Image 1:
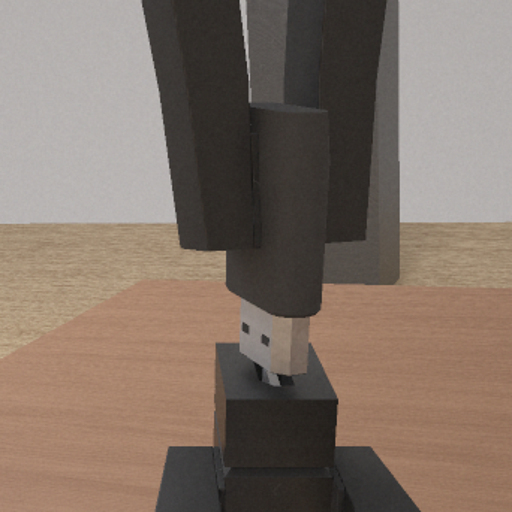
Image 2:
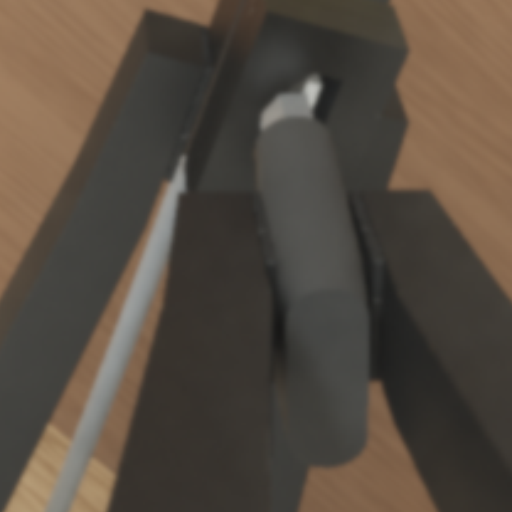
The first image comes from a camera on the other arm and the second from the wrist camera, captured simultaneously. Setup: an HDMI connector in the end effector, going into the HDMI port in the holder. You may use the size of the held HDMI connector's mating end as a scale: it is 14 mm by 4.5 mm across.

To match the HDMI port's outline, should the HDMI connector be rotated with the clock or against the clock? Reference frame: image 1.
with
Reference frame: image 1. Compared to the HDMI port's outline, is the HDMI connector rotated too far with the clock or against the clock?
against
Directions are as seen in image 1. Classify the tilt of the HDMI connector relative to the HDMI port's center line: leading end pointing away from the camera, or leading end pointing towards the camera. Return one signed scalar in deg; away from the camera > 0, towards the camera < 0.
0
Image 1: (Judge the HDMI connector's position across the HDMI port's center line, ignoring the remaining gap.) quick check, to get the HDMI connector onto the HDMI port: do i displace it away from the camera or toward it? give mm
away from the camera, 1.6 mm
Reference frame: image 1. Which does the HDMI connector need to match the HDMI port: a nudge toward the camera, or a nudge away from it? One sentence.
It needs a nudge away from the camera.
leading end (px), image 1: x=268, y=361
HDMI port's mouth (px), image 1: x=271, y=368
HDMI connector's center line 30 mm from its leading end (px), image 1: x=277, y=146
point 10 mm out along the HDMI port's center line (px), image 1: x=274, y=301
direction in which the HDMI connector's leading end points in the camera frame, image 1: [0.00, 0.94, 0.34]
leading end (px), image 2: x=285, y=154
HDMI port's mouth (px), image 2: x=295, y=135
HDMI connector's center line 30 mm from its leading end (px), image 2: x=320, y=342
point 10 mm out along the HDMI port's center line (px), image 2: x=306, y=188
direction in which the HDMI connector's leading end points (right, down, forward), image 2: [0.00, -0.47, 0.88]
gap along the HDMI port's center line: 1.7 mm
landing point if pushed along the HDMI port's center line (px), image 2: x=283, y=146
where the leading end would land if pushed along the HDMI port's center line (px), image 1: x=268, y=372
